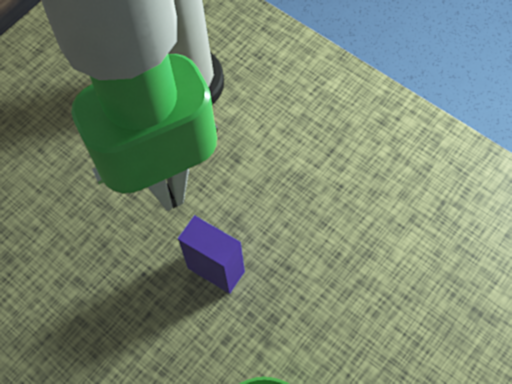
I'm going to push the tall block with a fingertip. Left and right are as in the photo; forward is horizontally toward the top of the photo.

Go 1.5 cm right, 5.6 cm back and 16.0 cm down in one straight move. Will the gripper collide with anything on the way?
No.
